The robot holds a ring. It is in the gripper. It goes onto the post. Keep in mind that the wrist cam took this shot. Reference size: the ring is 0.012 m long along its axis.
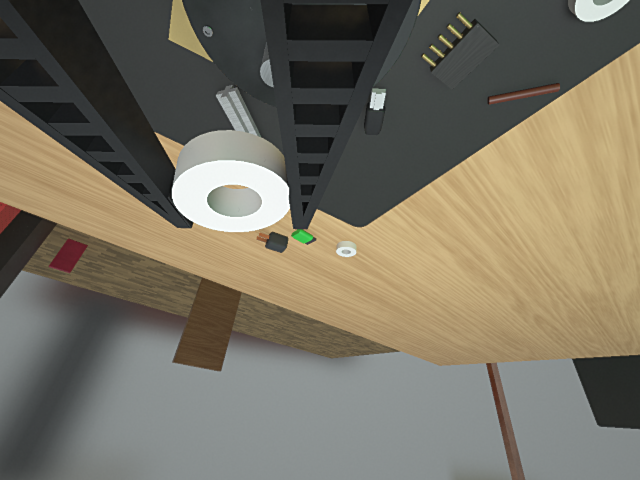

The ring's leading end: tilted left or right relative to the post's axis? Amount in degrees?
8 degrees left
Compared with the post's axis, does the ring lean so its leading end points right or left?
Left
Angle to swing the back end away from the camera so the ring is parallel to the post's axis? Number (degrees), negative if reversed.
3
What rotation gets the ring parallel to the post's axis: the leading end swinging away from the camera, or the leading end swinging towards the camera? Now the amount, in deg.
3 degrees towards
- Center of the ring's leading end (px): [235, 173]
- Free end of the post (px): [274, 74]
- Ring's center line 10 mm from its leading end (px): [235, 197]
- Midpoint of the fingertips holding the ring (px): [244, 217]
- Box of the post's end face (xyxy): [260, 59, 289, 87]
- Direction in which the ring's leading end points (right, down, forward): [-0.14, -0.84, 0.53]
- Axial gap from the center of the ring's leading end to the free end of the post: 59.1 mm
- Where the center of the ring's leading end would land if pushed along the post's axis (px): [258, 70]
